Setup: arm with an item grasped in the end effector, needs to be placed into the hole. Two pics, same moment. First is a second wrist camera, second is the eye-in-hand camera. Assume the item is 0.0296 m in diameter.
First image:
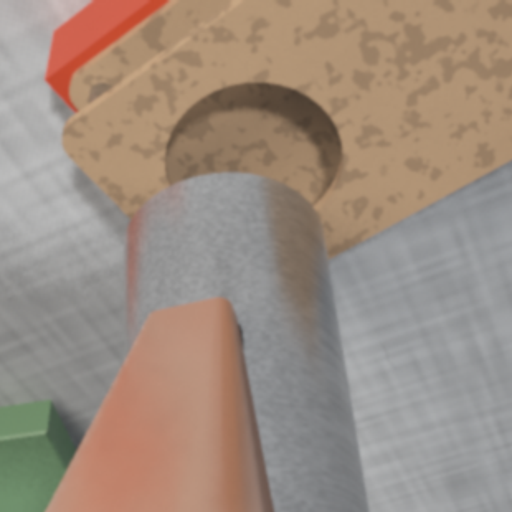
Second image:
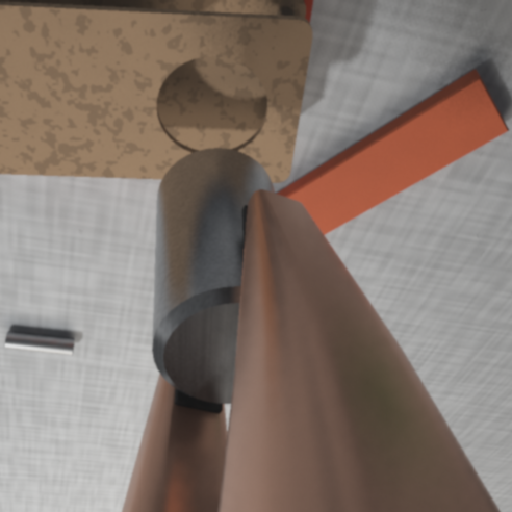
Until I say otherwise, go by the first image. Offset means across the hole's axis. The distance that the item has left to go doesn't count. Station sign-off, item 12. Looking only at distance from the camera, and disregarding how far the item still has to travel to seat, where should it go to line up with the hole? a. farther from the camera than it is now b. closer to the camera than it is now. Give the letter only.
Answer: a
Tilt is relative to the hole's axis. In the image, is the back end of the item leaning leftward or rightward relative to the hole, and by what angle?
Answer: Rightward, 2.4°
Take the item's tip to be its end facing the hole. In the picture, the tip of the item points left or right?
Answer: left
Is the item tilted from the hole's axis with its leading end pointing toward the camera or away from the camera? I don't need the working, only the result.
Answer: Toward
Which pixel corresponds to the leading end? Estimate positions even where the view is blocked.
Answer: [223, 238]
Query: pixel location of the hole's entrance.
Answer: [254, 164]
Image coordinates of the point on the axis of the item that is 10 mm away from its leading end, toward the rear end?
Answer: [227, 290]
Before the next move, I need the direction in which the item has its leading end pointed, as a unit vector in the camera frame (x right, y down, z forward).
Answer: [-0.07, -0.85, 0.52]
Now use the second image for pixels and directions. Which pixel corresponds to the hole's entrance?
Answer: [212, 109]
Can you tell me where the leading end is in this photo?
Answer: [215, 198]
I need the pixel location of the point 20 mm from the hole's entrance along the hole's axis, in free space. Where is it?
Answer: [212, 151]
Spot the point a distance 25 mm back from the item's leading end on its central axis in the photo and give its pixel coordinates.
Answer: [222, 255]
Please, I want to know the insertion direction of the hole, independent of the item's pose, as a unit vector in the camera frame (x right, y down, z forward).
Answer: [-0.02, -0.72, 0.69]
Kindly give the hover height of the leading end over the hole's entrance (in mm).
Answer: 28
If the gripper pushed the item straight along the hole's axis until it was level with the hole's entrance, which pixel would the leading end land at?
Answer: [214, 136]
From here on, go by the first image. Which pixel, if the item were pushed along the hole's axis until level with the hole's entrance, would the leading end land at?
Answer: [220, 132]
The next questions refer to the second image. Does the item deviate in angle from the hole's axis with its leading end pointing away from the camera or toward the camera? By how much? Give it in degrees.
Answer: 8.2° away
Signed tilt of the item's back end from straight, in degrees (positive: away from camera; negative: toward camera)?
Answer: -8.2°
